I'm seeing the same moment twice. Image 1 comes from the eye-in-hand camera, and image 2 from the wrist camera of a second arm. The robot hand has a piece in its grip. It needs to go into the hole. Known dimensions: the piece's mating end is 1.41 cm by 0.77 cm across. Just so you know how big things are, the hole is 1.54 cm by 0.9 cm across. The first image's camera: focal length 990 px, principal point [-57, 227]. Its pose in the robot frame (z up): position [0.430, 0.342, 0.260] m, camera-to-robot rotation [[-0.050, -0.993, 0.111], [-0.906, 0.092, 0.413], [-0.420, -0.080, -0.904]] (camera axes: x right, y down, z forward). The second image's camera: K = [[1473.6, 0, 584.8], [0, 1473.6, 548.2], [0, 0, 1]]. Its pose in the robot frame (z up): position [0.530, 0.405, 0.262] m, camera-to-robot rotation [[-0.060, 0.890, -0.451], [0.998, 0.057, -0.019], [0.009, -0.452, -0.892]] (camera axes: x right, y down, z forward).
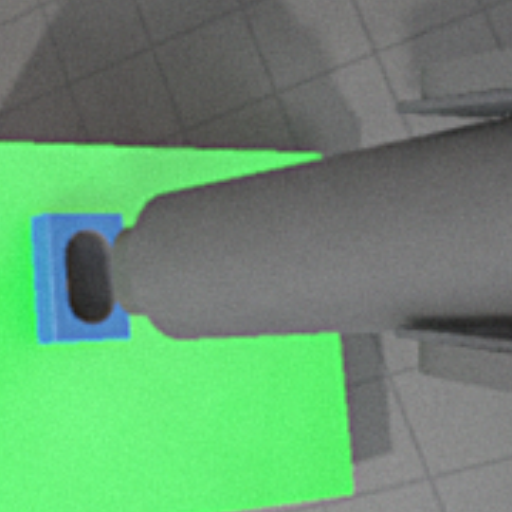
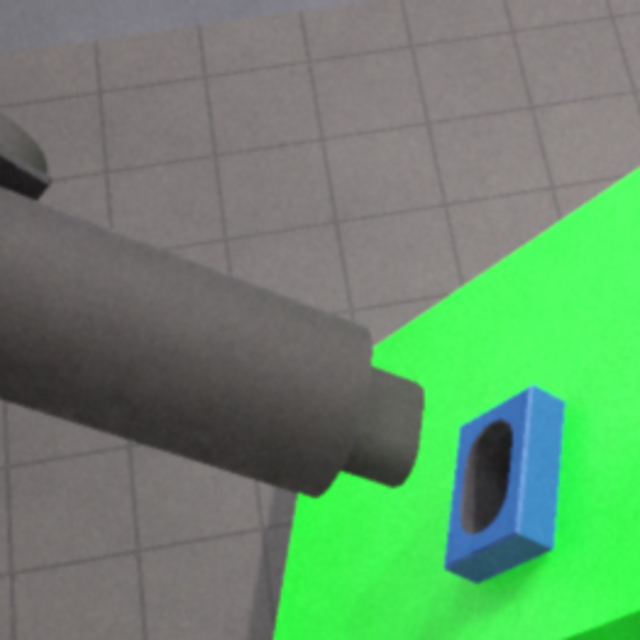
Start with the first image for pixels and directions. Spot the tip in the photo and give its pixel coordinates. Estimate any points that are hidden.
[131, 271]

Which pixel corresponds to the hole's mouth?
[90, 276]

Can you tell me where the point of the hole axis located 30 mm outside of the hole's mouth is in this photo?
[204, 260]

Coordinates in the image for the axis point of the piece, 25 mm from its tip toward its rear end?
[262, 254]

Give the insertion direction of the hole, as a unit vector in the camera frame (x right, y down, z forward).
[-0.39, 0.12, 0.91]

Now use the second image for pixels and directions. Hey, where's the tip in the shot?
[409, 436]

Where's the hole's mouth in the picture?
[486, 476]

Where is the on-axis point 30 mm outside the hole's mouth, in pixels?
[282, 377]

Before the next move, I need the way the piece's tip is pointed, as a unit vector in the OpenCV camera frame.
[0.84, 0.28, 0.46]

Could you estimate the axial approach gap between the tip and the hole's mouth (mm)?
12.2 mm

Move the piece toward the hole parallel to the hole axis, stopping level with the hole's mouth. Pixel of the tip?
[487, 474]

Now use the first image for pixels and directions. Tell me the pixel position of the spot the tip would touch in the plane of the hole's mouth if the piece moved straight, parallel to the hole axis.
[89, 277]

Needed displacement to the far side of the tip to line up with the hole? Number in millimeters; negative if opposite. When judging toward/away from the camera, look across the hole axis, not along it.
0.2

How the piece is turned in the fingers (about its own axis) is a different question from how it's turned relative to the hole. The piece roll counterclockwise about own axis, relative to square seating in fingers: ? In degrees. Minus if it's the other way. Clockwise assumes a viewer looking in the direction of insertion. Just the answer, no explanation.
-1

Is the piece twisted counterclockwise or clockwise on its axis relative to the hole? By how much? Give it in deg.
0°

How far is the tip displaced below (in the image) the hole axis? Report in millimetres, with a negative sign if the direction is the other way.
0.2

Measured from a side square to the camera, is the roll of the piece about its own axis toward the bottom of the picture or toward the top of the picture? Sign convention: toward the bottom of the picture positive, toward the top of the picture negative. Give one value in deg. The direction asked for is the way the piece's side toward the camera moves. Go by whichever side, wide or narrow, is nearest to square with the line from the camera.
-5

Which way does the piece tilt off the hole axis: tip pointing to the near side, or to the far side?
Near side

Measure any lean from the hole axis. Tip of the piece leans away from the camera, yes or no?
No

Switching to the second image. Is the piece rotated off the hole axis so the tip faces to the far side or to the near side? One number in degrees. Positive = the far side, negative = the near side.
-8

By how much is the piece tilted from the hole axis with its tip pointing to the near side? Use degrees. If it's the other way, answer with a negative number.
8
